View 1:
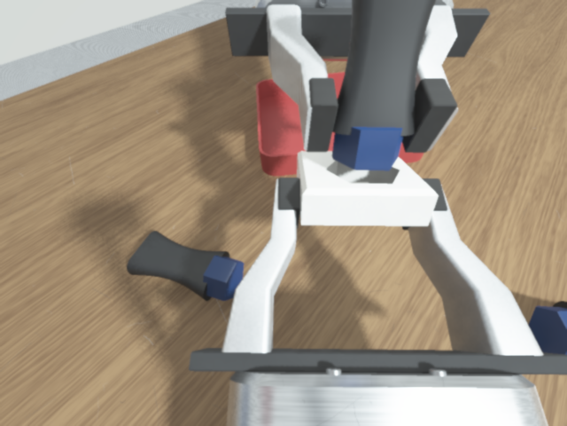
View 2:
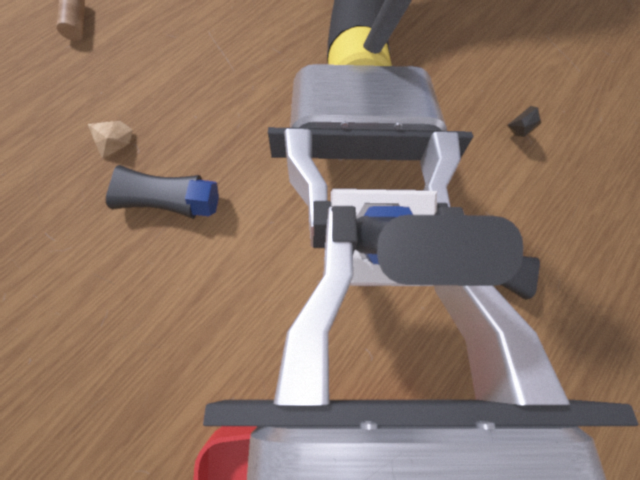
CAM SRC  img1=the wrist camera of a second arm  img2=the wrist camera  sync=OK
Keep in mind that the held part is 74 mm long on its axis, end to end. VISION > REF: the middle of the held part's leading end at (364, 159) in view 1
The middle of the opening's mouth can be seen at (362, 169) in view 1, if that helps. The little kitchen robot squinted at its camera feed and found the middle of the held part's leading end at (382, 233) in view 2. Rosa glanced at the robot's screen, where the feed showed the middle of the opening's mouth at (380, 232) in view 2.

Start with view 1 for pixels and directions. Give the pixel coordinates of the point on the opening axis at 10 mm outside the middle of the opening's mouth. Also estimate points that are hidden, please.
(366, 148)
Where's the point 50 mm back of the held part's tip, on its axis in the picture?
(388, 23)
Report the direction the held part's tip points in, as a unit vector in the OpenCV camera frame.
[-0.01, 0.86, 0.51]
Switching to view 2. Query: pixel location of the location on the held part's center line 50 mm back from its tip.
(417, 242)
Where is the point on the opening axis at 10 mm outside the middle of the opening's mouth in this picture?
(385, 233)
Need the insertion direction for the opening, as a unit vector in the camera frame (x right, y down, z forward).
[-0.02, -0.06, 1.00]
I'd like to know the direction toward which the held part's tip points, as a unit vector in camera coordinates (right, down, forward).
[-0.01, -0.06, 1.00]
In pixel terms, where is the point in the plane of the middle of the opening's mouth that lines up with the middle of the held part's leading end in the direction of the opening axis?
(380, 233)
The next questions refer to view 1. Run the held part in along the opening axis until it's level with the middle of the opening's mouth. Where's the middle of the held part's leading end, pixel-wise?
(362, 169)
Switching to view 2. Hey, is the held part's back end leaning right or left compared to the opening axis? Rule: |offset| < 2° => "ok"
ok
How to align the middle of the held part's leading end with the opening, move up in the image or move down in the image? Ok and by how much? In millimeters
0 mm
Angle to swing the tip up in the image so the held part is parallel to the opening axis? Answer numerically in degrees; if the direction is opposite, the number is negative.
0
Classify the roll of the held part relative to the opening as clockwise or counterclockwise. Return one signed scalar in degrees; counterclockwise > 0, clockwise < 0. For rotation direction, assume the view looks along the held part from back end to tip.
0
